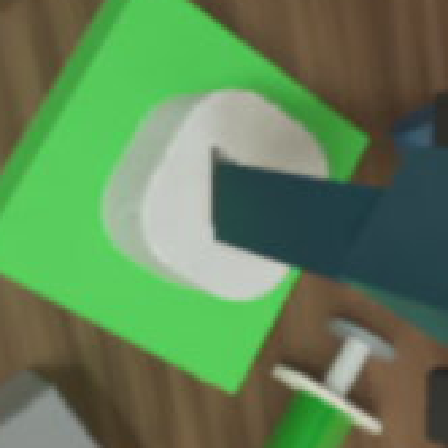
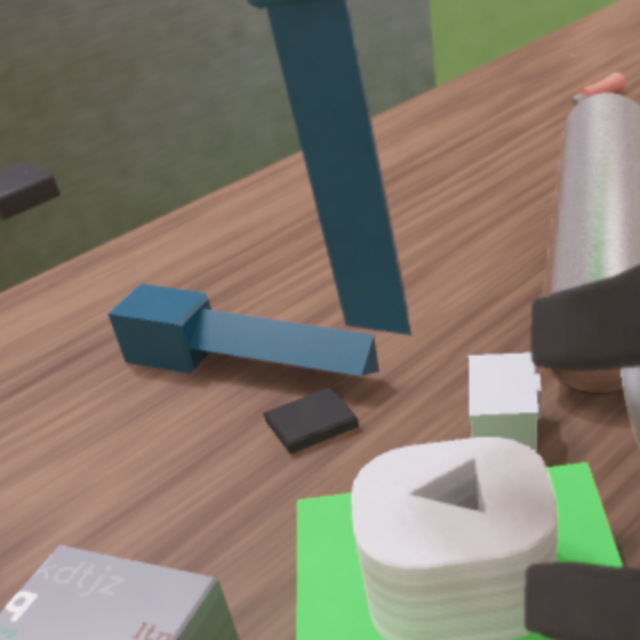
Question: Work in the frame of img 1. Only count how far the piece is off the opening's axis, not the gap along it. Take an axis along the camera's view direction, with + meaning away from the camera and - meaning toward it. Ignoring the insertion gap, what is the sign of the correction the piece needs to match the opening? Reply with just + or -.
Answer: +
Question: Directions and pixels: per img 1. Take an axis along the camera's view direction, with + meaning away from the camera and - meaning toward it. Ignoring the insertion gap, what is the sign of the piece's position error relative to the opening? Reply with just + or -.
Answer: -
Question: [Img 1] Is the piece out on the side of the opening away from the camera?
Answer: No
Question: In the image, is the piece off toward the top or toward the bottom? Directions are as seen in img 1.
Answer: Bottom
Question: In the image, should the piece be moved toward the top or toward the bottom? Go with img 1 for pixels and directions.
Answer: Top
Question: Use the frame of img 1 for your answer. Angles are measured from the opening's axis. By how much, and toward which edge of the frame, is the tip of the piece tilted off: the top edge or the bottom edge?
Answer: 3° toward the top edge
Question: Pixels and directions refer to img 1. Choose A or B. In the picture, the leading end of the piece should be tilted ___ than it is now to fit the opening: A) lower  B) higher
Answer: A
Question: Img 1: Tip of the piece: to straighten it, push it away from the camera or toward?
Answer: Toward
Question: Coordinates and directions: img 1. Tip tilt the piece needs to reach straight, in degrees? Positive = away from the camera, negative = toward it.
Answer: -2°
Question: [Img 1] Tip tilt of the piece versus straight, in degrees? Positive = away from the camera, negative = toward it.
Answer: +2°
